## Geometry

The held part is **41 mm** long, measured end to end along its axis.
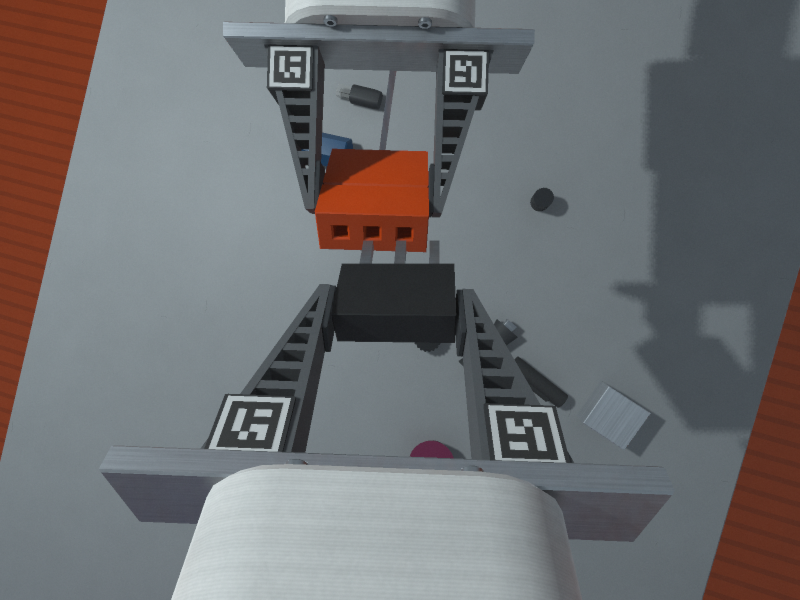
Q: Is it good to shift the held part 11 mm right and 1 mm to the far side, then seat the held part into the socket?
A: Not yet. That move goes the wrong way. Twist the held part 4° clockwise, as seen from its rear end. Move the held part 11 mm left and 1 mm to the far side. Then push it straight in.

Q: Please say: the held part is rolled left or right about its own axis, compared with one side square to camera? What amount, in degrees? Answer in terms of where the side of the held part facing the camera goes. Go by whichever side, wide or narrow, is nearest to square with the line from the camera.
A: Left, 7°

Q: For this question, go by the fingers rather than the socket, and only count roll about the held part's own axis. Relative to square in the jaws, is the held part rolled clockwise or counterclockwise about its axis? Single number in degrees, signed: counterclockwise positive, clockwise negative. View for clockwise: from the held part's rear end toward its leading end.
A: 4
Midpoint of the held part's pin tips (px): [401, 244]
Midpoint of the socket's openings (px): [372, 233]
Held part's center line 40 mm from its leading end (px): [394, 327]
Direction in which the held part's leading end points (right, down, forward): [0.06, -0.70, 0.71]
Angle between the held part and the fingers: 4°
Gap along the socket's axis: 7 mm
